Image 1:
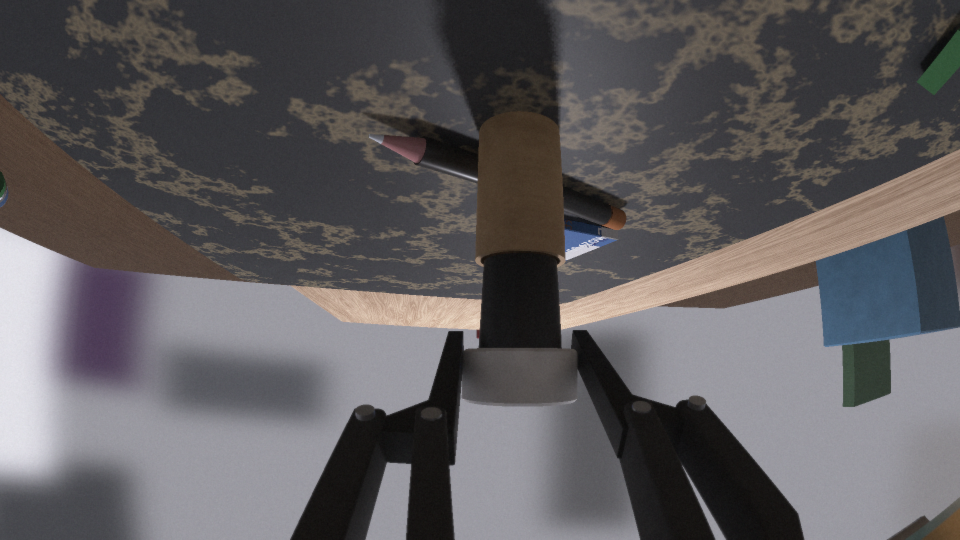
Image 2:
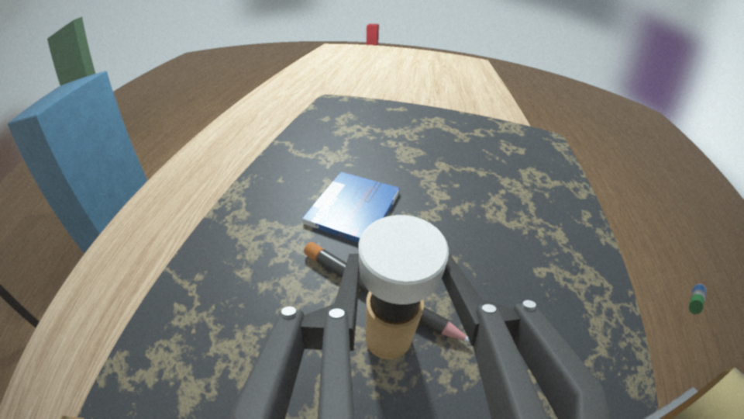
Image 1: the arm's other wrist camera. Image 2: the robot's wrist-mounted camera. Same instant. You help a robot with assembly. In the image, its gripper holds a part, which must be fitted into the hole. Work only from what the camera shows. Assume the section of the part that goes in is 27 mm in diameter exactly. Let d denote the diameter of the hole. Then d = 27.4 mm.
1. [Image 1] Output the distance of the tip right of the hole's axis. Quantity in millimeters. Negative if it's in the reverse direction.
0.0
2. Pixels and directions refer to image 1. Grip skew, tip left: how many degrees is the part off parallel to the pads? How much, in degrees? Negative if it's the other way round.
-1
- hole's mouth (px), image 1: (520, 261)
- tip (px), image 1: (520, 262)
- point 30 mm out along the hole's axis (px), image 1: (519, 350)
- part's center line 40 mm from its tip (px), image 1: (519, 381)
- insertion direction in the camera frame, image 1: [0.03, -0.97, 0.23]
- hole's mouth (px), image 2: (395, 301)
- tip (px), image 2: (395, 301)
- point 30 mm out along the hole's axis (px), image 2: (401, 269)
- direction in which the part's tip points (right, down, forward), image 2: [-0.02, 0.74, 0.68]
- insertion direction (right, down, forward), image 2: [-0.03, 0.74, 0.68]
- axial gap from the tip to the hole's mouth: 0.3 mm
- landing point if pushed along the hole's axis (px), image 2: (395, 301)
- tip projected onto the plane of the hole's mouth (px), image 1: (520, 261)
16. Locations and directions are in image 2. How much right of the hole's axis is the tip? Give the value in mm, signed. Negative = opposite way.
0.0
